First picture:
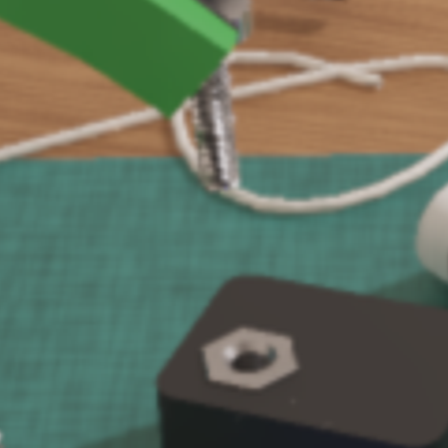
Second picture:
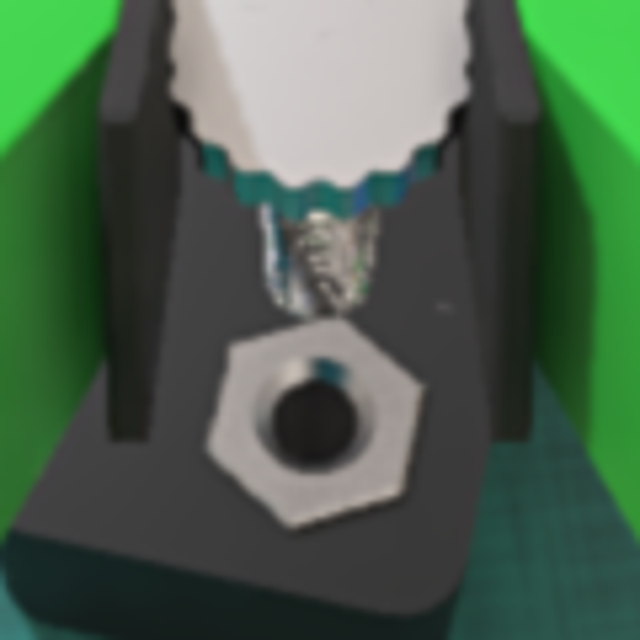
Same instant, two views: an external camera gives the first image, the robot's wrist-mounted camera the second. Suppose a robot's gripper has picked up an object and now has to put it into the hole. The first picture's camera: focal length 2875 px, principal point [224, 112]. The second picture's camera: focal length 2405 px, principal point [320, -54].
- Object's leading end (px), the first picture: [219, 181]
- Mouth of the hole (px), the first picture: [249, 356]
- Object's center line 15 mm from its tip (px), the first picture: [212, 115]
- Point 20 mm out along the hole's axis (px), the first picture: [244, 274]
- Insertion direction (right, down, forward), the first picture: [0.05, 0.86, 0.51]
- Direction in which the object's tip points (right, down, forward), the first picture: [0.09, 0.87, 0.49]
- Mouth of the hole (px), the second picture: [314, 415]
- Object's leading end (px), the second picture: [320, 273]
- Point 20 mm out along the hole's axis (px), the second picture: [318, 332]
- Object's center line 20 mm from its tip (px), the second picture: [320, 167]
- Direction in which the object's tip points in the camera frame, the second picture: [0.00, 0.48, 0.88]
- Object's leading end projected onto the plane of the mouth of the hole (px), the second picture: [312, 456]
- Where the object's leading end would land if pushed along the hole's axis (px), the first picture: [230, 355]
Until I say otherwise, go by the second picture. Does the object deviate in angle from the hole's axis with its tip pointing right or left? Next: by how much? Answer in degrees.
0.9 degrees right
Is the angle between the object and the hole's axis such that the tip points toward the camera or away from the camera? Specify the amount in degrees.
2.3 degrees away
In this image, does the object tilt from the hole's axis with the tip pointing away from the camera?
Yes
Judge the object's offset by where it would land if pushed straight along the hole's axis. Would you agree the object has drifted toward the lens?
Yes
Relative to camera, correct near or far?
Far
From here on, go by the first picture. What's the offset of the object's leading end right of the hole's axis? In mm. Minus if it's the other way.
-4
